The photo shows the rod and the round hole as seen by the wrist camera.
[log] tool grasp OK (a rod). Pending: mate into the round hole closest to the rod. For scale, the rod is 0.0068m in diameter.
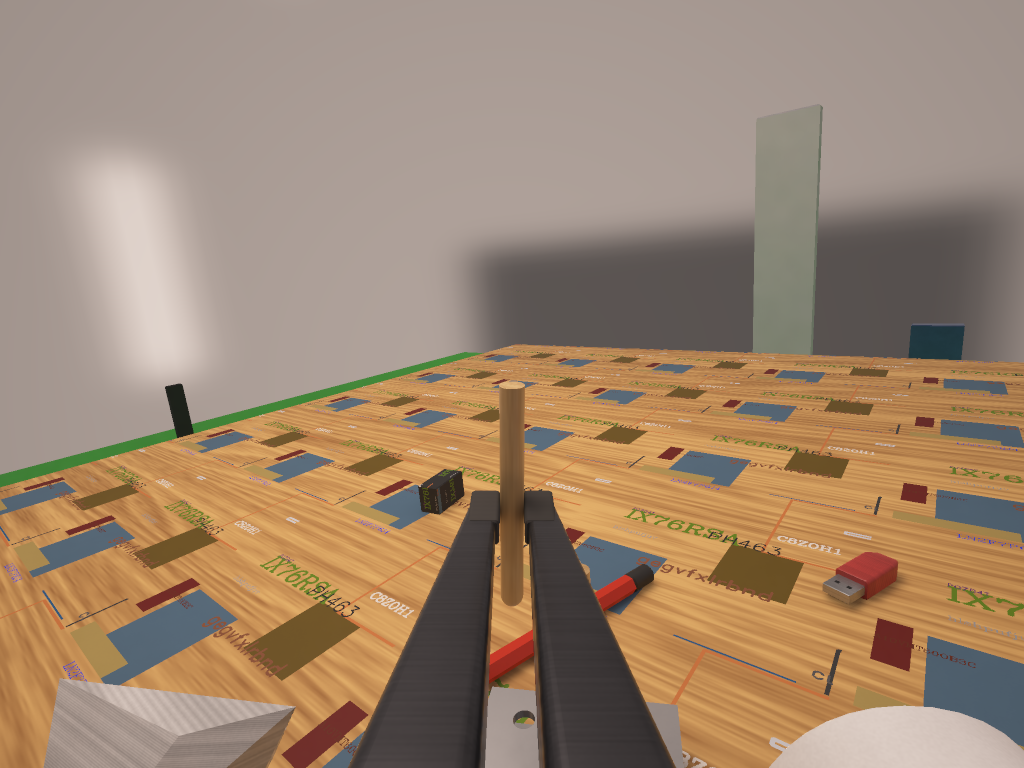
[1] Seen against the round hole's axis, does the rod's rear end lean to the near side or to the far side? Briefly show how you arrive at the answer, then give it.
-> If it were straight, the rod would be seen about 55° from end-on
It's seen about 50° from end-on
Its rear end leans 55 - 50 = 5° to the near side, so its leading end points to the far side
=> Near side
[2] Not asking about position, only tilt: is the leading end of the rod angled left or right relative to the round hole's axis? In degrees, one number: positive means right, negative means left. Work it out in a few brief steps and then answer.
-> Leading end at x=511, y=603
50 mm back along its center line: x=511, y=452
If it were straight, that would be at x=496, y=447
The difference has a component of 14.8 px right
At about 3.61 px/mm, that's 14.8 / 3.61 = 4.1 mm
Its rear end leans asin(4.1 / 50) = 5° that way, so its leading end points left
=> -5
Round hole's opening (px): x=523, y=719
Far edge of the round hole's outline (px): x=523, y=710
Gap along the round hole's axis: 43.0 mm
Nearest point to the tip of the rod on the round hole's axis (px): x=512, y=602
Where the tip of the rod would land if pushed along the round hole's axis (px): x=523, y=721
